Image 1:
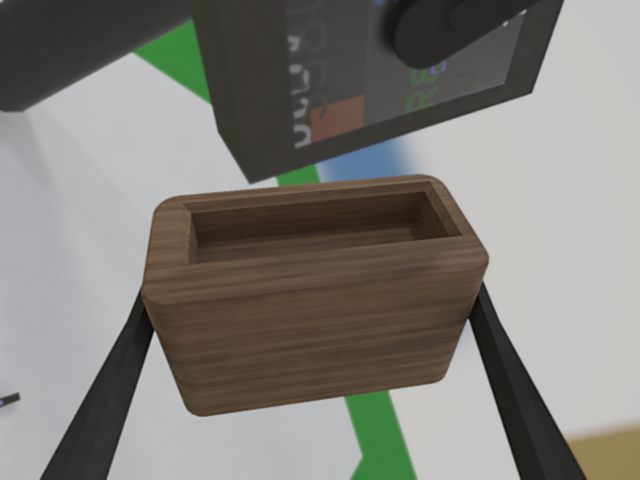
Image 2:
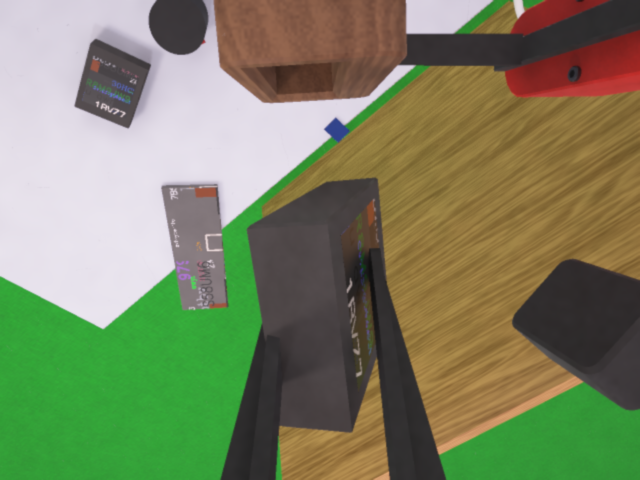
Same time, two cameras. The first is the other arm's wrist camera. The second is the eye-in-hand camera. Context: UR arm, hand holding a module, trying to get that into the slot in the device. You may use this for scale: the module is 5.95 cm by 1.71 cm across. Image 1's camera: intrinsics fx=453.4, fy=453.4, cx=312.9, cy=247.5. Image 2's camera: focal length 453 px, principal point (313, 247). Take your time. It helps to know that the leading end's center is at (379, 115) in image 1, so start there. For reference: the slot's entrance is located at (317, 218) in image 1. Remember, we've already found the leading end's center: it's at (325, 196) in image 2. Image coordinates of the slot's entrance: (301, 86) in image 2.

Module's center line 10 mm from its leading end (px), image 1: (383, 64)
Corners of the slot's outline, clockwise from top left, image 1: (189, 207), (425, 185), (451, 231), (186, 259)
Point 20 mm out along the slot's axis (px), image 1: (318, 145)
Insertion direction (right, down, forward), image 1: [0.00, 0.73, 0.69]
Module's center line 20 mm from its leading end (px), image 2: (334, 270)
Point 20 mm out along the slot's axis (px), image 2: (306, 162)
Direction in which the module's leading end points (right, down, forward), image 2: [-0.12, -0.96, -0.26]
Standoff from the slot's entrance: 28.4 mm
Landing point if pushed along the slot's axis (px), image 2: (319, 79)
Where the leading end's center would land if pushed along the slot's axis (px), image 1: (366, 227)

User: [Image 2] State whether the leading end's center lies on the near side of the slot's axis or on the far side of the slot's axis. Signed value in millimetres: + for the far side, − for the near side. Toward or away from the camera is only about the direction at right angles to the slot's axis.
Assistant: -11.2

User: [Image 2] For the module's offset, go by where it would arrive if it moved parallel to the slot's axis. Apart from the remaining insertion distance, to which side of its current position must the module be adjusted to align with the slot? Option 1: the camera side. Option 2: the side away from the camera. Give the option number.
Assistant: 2

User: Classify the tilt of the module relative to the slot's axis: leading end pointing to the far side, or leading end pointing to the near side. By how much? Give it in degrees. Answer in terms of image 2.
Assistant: 2.8° to the near side

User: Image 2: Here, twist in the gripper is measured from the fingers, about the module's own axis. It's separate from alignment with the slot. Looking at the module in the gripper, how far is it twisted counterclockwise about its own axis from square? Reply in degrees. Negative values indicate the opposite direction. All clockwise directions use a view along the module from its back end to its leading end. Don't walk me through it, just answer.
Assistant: 15.5

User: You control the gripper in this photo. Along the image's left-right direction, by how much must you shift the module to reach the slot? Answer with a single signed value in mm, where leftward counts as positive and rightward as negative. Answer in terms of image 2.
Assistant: +4.7 mm

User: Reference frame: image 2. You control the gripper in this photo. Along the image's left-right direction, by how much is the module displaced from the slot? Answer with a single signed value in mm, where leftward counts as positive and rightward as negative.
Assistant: -4.7 mm

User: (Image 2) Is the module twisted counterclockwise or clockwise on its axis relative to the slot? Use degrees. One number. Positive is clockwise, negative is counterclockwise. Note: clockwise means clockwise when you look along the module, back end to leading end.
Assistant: -16.6

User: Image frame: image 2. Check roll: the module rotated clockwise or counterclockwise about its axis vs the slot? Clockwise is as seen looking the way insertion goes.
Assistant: Counterclockwise

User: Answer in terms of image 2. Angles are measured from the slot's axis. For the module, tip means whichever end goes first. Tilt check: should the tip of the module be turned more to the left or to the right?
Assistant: right

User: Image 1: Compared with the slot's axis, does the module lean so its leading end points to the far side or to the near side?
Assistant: Far side

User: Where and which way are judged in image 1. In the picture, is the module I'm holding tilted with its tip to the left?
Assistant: No

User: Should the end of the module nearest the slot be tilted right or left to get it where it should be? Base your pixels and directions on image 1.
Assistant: left
